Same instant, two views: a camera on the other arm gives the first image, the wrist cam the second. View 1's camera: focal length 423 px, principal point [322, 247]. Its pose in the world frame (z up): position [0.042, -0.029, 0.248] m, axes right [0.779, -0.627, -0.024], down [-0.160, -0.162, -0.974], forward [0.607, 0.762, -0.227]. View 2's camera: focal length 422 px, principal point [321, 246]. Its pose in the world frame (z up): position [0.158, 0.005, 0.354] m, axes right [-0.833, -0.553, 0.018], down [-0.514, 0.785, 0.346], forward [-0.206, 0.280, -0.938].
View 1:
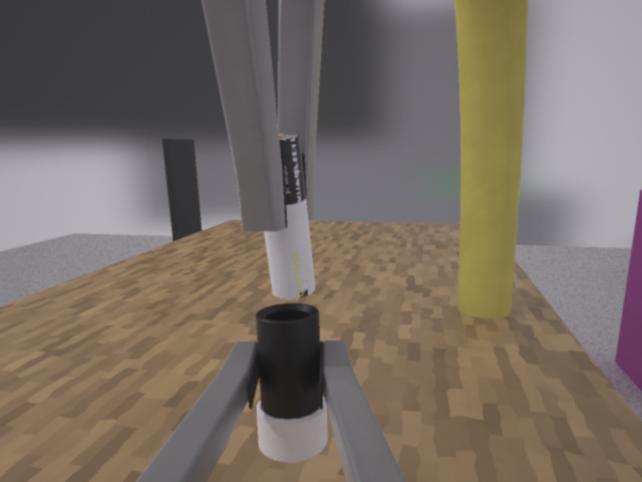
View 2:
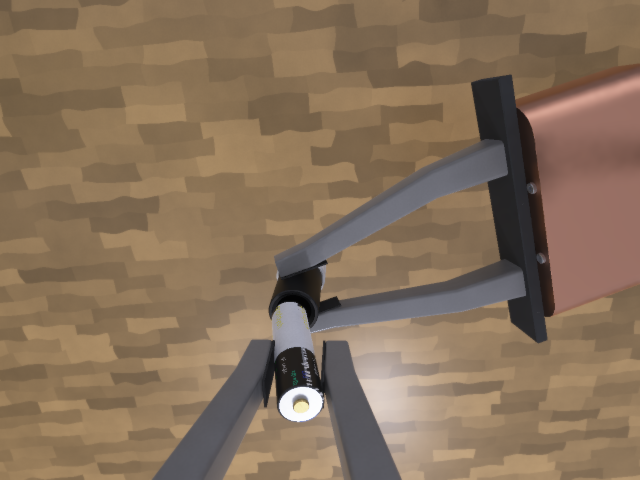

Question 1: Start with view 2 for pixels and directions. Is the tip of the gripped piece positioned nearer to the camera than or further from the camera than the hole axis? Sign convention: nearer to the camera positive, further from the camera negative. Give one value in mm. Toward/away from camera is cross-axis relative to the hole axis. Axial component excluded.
2
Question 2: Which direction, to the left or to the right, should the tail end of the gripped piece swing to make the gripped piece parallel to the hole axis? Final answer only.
left
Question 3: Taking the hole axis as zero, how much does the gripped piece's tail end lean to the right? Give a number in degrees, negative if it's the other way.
11
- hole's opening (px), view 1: [287, 311]
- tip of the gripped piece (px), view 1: [294, 290]
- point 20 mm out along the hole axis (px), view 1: [285, 253]
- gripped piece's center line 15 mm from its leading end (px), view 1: [289, 248]
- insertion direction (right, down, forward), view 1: [0.03, 0.99, 0.16]
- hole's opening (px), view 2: [293, 312]
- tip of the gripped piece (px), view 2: [289, 316]
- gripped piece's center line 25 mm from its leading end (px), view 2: [294, 353]
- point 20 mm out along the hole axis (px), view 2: [287, 339]
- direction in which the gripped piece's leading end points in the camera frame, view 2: [-0.14, -0.37, 0.92]
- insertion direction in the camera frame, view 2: [0.05, -0.37, 0.93]
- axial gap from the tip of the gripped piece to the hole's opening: 7 mm
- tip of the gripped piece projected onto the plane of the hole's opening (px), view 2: [291, 307]
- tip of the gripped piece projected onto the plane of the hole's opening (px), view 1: [295, 311]
